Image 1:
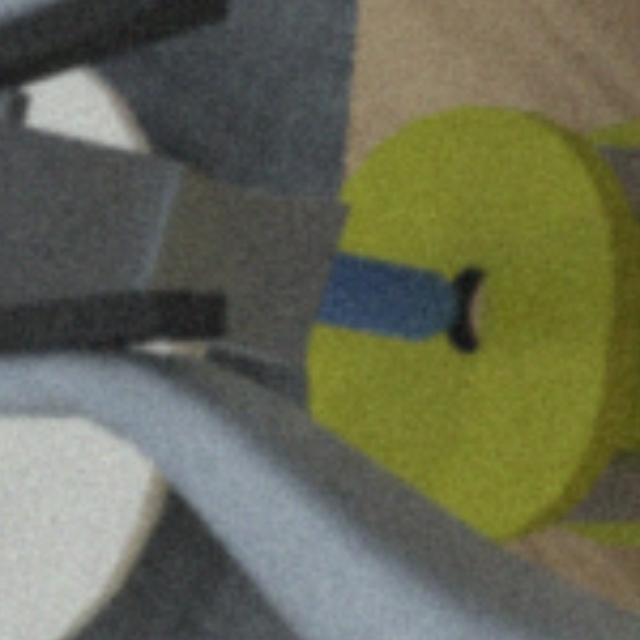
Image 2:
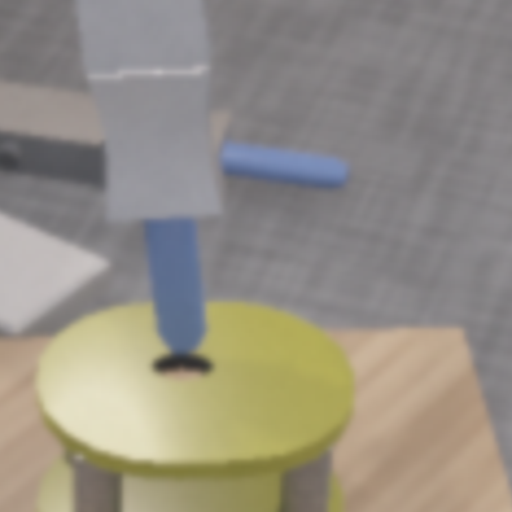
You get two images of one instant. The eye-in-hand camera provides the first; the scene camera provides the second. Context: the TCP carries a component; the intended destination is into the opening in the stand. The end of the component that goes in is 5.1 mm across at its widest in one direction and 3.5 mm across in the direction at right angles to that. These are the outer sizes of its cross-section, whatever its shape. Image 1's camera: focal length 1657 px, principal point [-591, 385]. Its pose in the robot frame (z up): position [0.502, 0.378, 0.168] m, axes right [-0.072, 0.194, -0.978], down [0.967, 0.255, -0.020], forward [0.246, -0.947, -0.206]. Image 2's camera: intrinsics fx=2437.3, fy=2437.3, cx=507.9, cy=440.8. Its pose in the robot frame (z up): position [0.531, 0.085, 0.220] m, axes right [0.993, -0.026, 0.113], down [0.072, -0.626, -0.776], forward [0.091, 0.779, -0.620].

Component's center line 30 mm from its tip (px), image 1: [118, 244]
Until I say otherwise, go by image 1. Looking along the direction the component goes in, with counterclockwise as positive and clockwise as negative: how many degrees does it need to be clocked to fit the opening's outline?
8°
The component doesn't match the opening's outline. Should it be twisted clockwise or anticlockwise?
anticlockwise
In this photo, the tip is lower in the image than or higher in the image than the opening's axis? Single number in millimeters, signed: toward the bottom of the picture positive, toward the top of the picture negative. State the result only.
0
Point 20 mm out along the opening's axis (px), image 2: [188, 198]
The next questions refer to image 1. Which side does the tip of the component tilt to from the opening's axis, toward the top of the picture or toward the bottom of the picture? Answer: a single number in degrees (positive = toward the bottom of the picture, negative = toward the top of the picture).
7
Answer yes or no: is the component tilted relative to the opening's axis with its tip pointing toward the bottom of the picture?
Yes
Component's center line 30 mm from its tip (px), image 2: [150, 62]
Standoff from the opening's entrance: 2 mm
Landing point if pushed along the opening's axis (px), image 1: [469, 311]
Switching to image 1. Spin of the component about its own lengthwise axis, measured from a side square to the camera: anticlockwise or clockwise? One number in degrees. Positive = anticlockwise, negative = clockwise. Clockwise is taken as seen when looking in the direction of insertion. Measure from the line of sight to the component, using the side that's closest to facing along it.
-1
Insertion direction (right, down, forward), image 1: [0.98, 0.02, 0.21]
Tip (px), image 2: [184, 346]
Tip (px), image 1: [441, 310]
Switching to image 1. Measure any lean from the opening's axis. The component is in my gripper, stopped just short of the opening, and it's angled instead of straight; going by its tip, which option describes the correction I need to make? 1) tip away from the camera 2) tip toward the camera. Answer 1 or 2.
2
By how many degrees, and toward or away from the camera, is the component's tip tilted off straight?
10 degrees, away from the camera.
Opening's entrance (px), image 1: [469, 310]
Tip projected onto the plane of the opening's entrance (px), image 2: [183, 365]
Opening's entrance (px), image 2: [182, 365]
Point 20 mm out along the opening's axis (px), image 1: [220, 301]
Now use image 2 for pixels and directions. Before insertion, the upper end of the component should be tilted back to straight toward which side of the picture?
Right
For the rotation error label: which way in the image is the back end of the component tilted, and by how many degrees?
Left, 8°
